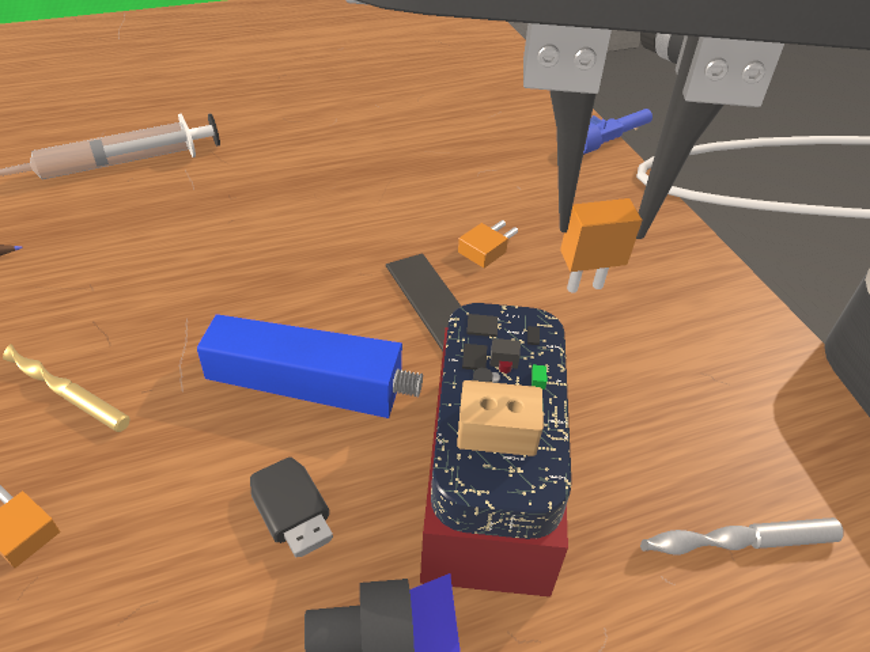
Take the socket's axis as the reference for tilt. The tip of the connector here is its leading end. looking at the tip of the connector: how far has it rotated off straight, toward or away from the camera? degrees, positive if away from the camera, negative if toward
+4°
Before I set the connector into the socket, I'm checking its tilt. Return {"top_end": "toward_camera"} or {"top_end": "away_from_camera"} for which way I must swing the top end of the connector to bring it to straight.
{"top_end": "away_from_camera"}
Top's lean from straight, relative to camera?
4° toward the camera.
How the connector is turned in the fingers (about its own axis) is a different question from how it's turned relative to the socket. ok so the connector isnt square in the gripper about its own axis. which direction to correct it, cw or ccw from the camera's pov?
cw
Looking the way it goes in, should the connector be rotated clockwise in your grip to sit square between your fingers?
Yes
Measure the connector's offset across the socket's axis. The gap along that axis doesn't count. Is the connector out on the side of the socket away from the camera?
Yes
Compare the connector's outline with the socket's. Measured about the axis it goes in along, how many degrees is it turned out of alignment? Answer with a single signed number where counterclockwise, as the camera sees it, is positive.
+17 degrees
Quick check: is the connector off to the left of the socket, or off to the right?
It's off to the right.
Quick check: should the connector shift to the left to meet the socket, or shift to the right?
It should shift to the left.
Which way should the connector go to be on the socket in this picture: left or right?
left
